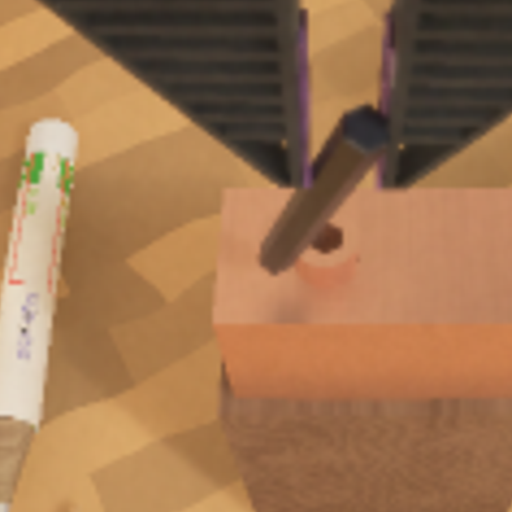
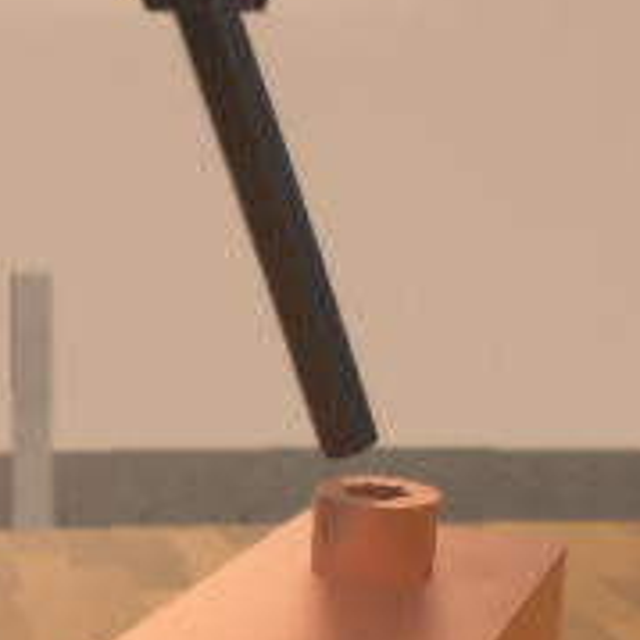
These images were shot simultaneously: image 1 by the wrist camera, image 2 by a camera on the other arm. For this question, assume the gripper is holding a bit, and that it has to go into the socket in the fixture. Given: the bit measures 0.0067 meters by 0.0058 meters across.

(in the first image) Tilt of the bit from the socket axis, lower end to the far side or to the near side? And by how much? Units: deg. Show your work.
Lower end at (274, 258)
50 mm back along its center line: (338, 169)
If it were straight, that would be at (247, 75)
The difference has a component of 87.1 px to the near side
At about 5.96 px/mm, that's 87.1 / 5.96 = 14.6 mm
Its back end leans asin(14.6 / 50) = 17° that way, so its lower end points to the far side
=> far side, 17°
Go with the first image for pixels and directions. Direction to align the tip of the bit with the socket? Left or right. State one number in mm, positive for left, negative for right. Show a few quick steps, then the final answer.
Lower end at (274, 258), socket at (325, 237)
Gap along the axis ≈ 2.1 mm
Pushed straight in, it lands at (275, 263)
Its miss has a component of 51.9 px left
Scale that way ≈ 5.53 px/mm
Offset = 51.9 / 5.53 = 9.4 mm
=> -9.4
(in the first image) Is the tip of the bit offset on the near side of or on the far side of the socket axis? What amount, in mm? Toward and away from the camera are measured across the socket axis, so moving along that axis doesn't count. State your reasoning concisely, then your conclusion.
The first image: lower end at (274, 258), socket at (325, 237)
The second image: lower end at (350, 447), socket at (376, 491)
Let g be the gap along the axis, d the offset away from the first image's camera, and s the offset to the right in the first image
s ≈ -9.4 mm
In the first image it looks -3.0 mm out along the axis: 0.51 g + 0.86 d + 0.04 s = -3.0
In the second image it looks 4.4 mm out along the axis: 0.97 g - 0.03 d - 0.23 s = 4.4
Solving: g = 2.2 mm, d = -4.3 mm
=> near side, 4.3 mm
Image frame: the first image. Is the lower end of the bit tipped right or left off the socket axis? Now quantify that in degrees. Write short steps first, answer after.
Lower end at (274, 258)
50 mm back along its center line: (338, 169)
If it were straight, that would be at (247, 75)
The difference has a component of 80.0 px right
At about 7.44 px/mm, that's 80.0 / 7.44 = 10.8 mm
Its back end leans asin(10.8 / 50) = 12° that way, so its lower end points left
=> left, 12°
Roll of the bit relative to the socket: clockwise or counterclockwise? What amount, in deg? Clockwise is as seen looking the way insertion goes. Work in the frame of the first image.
Can't tell exactly from this view: probably between 12° clockwise and 16° counterclockwise. A closer look or another angle would help.
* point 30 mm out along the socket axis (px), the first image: (318, 139)
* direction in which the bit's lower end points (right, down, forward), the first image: [-0.23, 0.36, 0.90]
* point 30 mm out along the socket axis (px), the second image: (390, 182)
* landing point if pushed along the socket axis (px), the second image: (349, 467)
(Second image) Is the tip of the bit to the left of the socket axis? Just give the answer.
yes
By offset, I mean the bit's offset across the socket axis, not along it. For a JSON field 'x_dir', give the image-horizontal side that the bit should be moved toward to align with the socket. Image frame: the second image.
right
